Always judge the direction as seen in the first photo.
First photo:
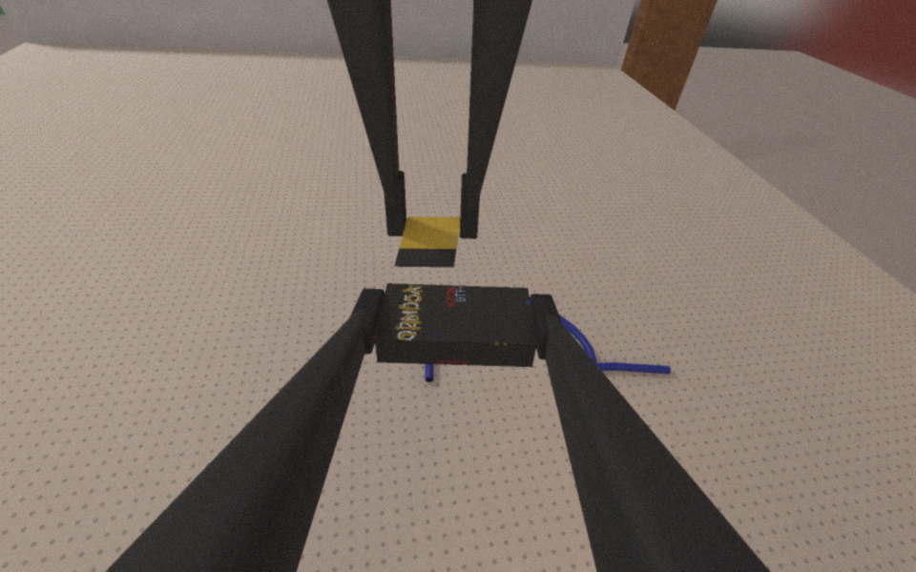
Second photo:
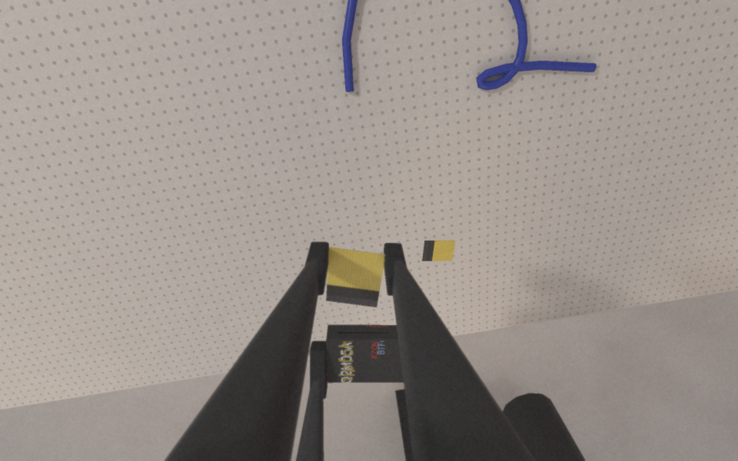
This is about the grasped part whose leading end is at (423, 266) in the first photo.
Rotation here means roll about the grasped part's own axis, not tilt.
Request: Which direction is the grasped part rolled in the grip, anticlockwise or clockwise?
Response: anticlockwise
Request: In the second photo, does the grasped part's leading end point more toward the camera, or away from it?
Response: away
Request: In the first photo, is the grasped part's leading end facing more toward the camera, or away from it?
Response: toward
